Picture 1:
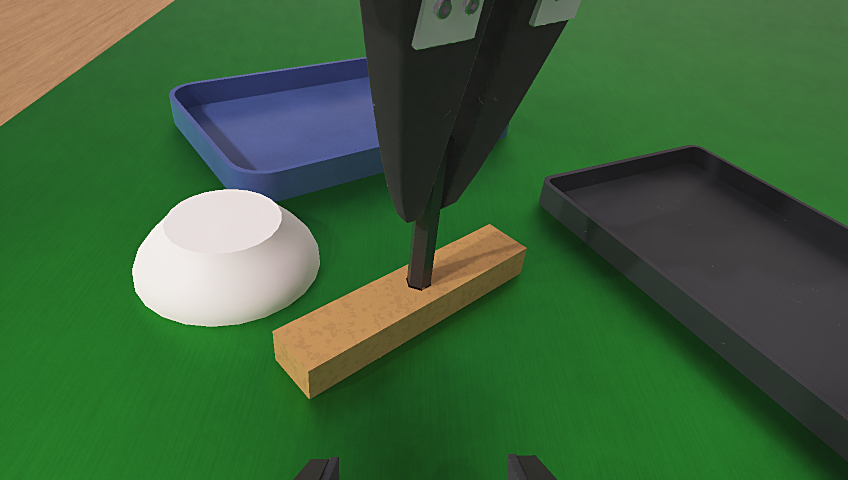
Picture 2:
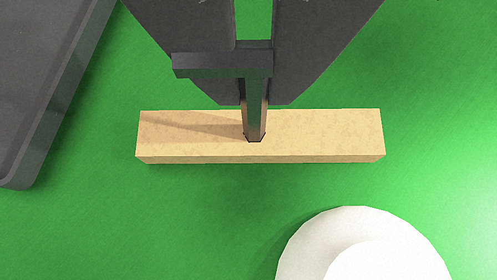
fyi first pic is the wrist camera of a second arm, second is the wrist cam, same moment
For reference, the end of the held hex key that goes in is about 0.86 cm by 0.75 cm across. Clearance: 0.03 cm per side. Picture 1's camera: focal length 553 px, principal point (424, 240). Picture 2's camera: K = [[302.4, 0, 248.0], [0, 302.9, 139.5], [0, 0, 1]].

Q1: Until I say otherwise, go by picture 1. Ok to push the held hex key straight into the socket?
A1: Yes. It's lined up and straight, so guide it straight in.
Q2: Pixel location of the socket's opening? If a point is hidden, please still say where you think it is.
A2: (418, 281)
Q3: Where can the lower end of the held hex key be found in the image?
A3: (418, 281)
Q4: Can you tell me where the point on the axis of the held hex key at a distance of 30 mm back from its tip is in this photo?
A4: (426, 209)
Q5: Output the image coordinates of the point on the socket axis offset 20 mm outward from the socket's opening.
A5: (423, 235)
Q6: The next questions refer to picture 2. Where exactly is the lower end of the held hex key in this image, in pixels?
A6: (254, 132)
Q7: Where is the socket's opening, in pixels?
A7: (254, 132)
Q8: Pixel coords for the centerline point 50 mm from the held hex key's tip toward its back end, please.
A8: (253, 65)
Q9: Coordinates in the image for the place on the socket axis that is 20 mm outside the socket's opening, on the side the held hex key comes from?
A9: (254, 113)
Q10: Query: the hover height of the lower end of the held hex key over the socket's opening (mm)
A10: 0.2 mm
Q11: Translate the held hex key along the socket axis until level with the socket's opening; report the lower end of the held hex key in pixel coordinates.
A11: (254, 132)
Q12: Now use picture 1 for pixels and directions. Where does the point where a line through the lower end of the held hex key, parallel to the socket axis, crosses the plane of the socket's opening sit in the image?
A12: (418, 281)
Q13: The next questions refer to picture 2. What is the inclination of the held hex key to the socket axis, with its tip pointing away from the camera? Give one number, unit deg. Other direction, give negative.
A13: 0
